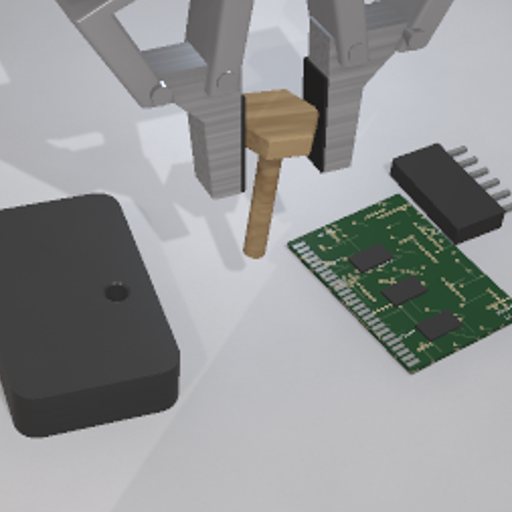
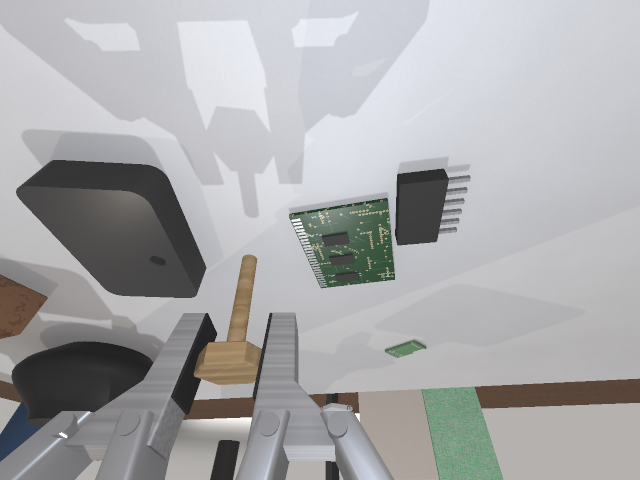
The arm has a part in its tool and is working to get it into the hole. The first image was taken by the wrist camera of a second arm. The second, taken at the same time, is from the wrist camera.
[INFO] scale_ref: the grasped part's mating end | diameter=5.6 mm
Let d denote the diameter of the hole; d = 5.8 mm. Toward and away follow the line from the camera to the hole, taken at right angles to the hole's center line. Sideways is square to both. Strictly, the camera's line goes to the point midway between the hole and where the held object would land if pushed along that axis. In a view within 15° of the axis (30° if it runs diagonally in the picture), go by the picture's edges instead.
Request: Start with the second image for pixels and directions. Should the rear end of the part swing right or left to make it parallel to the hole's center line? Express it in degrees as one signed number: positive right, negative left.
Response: -3
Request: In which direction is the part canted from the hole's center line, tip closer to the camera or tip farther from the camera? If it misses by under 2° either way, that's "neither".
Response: Farther
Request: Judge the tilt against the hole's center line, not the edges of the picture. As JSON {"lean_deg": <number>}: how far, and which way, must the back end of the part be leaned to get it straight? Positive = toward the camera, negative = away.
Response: {"lean_deg": -3}
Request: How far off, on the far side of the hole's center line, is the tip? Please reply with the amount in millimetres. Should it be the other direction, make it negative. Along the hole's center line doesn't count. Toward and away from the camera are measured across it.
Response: -19.9
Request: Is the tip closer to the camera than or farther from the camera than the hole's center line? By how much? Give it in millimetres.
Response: Closer, 19.9 mm
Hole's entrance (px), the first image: (116,291)
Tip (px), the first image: (254,251)
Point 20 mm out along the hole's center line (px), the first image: (116,231)
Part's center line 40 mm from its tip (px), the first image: (276,121)
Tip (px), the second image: (249,259)
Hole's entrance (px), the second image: (157,261)
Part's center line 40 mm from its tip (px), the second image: (231,367)
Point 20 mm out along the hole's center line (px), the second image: (133,307)
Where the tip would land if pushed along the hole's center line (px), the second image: (250,258)
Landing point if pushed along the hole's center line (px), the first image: (254,252)
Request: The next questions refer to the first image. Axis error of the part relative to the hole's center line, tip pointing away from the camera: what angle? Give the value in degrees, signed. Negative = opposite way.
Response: -2
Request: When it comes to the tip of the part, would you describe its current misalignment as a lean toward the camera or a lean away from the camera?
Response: Toward
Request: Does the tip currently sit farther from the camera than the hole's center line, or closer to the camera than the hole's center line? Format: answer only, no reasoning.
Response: Farther
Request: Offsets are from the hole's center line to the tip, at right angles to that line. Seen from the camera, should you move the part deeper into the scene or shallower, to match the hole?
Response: Shallower
